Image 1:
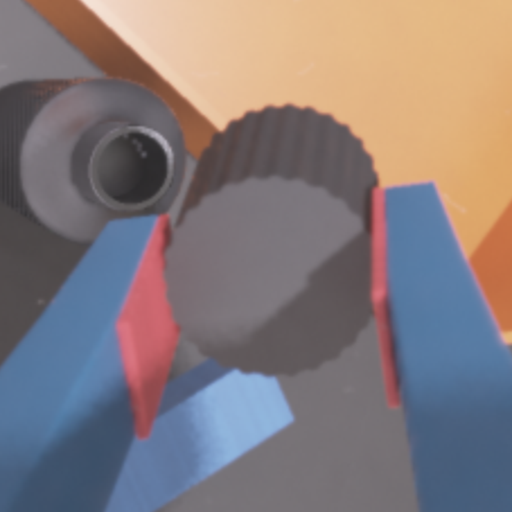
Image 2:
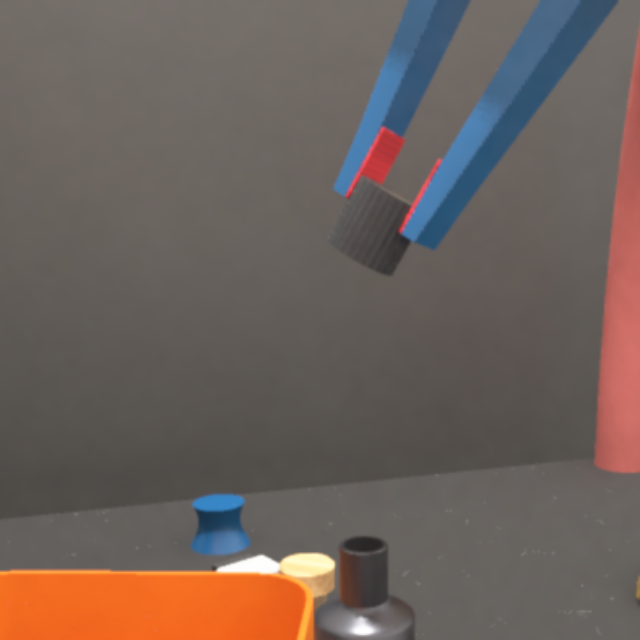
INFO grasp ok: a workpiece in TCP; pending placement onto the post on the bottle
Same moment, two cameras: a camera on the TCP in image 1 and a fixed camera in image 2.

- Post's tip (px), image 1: [133, 168]
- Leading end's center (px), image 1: [286, 192]
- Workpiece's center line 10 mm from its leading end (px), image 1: [279, 234]
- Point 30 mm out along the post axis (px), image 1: [180, 179]
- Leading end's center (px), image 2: [359, 257]
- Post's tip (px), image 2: [363, 544]
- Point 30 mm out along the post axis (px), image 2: [362, 444]
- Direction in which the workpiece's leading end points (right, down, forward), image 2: [-0.48, 0.84, 0.25]
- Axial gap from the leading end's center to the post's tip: 83.1 mm
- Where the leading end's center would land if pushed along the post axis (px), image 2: [363, 548]
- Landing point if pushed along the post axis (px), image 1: [117, 155]
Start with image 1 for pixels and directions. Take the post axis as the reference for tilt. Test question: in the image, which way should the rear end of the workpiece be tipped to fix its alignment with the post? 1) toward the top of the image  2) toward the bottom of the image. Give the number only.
1
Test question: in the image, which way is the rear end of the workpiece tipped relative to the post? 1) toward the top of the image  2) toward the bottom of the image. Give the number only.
2
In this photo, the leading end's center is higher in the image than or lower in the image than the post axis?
Higher
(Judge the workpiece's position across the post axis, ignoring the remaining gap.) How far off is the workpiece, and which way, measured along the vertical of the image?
2.2 mm toward the top
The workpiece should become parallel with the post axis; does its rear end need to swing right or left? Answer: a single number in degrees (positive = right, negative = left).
+22
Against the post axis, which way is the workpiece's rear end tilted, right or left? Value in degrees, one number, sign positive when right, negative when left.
-22
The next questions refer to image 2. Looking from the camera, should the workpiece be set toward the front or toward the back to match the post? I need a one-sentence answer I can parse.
It should be set toward the back.
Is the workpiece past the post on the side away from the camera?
No
